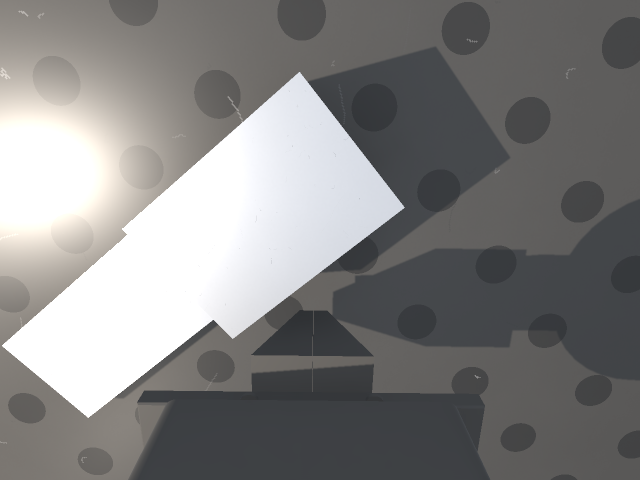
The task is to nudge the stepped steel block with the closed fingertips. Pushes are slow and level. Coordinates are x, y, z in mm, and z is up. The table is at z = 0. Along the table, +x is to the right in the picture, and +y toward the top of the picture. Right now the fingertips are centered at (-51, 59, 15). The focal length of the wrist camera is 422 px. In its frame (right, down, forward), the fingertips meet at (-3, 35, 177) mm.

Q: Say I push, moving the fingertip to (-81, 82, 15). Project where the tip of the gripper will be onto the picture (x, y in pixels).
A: (239, 270)

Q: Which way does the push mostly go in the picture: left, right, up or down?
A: left

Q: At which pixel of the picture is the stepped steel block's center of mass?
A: (226, 235)

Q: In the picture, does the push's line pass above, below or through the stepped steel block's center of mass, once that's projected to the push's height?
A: Below it

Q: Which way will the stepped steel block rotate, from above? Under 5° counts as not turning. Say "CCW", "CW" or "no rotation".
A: CW

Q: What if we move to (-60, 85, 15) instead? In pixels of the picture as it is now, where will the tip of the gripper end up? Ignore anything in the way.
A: (290, 264)

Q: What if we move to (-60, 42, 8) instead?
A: (292, 347)

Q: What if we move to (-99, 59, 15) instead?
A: (198, 323)

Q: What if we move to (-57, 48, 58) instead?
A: (293, 416)
